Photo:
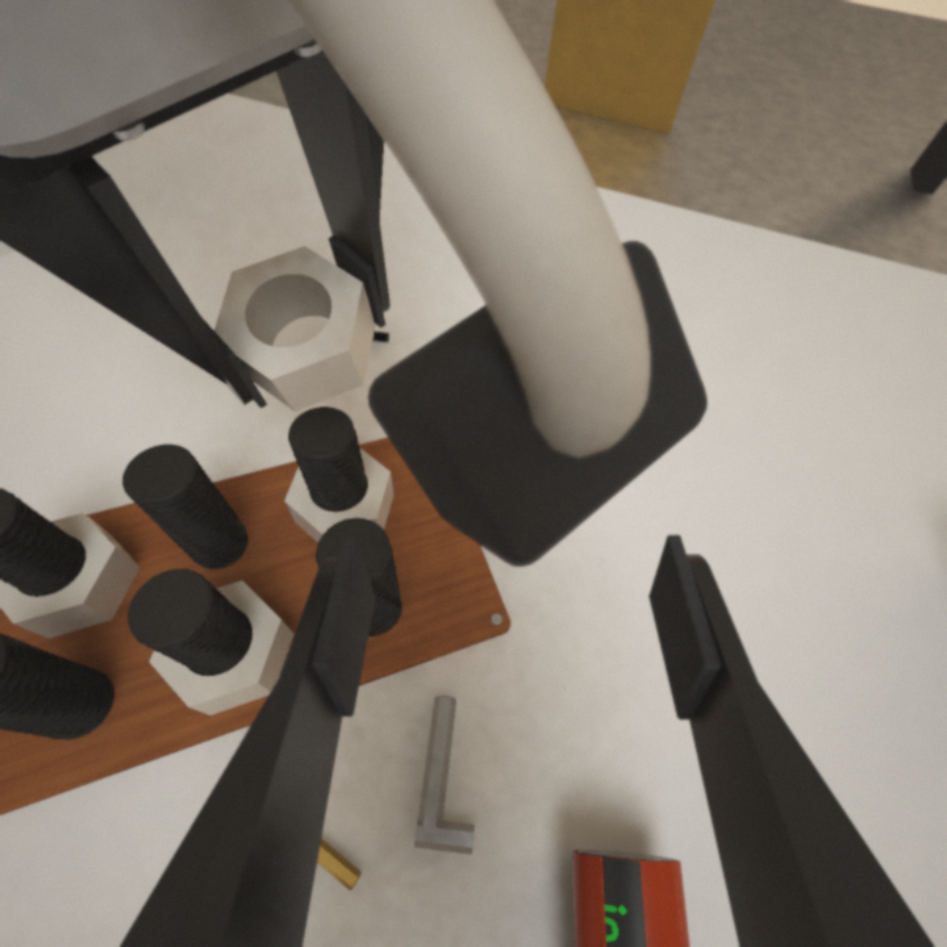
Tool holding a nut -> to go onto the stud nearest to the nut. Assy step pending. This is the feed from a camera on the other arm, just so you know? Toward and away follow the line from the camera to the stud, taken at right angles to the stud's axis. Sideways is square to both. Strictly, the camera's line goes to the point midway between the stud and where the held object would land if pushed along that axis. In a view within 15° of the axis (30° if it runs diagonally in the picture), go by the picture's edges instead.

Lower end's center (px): (310, 348)
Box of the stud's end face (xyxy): [289, 406, 352, 456]
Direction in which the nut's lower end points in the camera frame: [0.01, 0.32, 0.95]
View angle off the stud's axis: 38°
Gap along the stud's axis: 30 mm
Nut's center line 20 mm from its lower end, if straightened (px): (295, 298)
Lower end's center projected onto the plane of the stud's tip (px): (326, 407)
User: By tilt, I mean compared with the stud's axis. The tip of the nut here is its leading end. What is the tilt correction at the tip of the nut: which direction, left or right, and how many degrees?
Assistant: Left, 8°
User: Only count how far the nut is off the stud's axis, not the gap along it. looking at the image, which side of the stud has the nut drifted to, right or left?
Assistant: right
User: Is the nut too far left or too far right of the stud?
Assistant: right
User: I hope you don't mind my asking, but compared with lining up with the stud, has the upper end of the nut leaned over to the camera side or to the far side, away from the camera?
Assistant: Camera side
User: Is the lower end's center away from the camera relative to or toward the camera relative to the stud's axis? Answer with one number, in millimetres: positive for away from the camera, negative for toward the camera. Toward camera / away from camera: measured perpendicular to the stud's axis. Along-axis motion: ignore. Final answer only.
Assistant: 10
